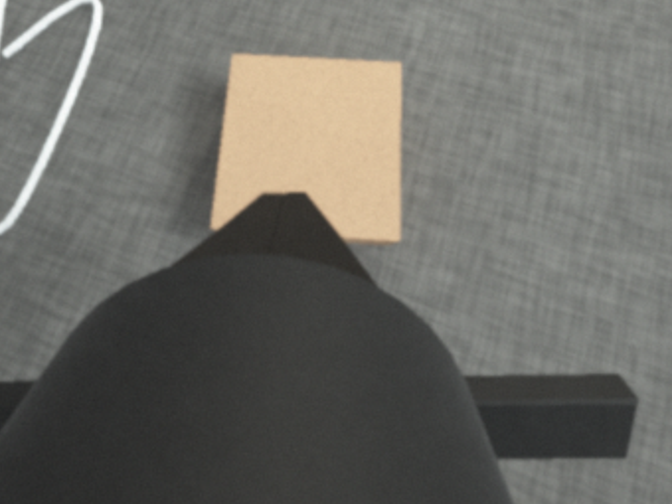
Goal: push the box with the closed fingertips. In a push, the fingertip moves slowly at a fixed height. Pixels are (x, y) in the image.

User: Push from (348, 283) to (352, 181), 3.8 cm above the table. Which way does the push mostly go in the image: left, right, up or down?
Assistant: up

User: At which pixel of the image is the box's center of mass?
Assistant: (311, 151)

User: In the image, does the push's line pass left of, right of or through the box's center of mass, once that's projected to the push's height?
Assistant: Right of it

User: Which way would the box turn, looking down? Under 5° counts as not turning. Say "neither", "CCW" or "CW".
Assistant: CCW
